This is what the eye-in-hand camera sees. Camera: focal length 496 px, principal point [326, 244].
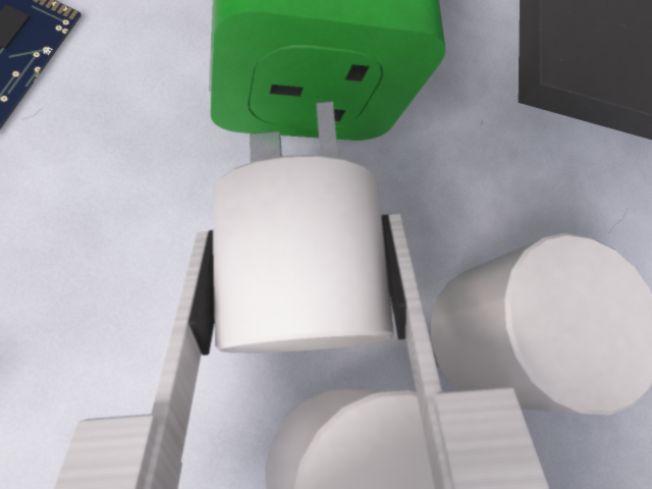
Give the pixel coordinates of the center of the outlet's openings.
[312, 92]

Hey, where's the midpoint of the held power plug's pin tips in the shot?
[292, 132]

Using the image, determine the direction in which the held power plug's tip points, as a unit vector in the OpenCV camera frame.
[-0.08, -0.96, 0.26]

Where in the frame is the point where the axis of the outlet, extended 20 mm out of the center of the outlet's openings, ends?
[316, 158]

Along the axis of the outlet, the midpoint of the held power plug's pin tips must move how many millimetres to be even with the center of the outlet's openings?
12 mm

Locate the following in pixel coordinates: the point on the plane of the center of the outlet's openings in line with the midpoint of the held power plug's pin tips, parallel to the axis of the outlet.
[291, 92]

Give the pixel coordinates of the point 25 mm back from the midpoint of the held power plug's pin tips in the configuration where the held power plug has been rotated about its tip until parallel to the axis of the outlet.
[296, 219]

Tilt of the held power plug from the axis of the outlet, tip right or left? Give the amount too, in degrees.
Left, 1 degree

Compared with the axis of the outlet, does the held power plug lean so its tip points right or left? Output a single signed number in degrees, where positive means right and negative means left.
-1

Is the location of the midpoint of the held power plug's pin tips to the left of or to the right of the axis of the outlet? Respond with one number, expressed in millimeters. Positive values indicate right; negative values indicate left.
-6

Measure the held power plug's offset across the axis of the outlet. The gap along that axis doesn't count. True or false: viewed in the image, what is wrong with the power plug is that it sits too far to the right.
False

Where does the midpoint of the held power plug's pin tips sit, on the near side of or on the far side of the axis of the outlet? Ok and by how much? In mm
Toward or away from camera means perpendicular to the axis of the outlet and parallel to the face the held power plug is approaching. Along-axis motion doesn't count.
Near side, 1 mm

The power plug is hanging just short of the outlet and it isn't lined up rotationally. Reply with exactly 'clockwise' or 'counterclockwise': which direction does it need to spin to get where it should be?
clockwise

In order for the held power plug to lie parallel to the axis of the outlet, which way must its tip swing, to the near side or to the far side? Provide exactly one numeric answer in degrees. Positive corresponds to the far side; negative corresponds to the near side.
0

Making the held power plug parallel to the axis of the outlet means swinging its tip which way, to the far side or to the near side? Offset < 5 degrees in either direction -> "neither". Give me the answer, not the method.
neither

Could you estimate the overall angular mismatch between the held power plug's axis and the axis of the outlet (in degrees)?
1 degree

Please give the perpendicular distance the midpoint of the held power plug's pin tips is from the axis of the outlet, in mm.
6 mm
